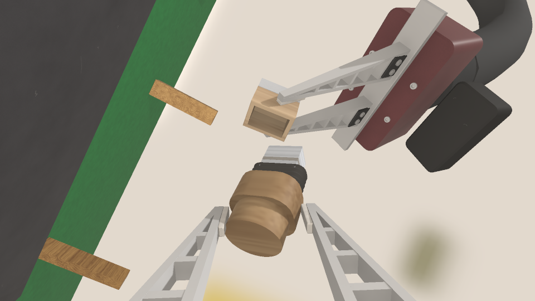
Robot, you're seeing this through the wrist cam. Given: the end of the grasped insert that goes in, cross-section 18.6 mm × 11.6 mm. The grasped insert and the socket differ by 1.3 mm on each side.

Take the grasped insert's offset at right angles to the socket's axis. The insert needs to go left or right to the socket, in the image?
Left
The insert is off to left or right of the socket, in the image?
Right
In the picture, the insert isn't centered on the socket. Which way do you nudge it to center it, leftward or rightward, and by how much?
Leftward, 15 mm
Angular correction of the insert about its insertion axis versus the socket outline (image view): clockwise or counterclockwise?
clockwise
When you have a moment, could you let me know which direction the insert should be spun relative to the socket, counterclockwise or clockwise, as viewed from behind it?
Clockwise
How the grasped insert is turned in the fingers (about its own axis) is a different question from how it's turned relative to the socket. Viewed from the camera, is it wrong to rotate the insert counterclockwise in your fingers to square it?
Yes
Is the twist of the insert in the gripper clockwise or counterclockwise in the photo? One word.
counterclockwise
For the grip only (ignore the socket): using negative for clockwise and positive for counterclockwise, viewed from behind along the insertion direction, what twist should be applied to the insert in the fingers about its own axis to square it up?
-12.5°
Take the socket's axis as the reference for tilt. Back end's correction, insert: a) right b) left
a
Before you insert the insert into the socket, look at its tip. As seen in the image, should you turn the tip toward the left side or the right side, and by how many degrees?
The left side, 5.5 degrees
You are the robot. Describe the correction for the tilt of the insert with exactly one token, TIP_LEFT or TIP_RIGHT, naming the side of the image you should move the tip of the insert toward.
TIP_LEFT
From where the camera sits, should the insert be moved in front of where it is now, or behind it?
in front
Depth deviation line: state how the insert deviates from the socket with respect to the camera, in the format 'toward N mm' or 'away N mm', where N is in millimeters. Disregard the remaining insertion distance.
away 4 mm
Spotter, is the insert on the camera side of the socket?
No
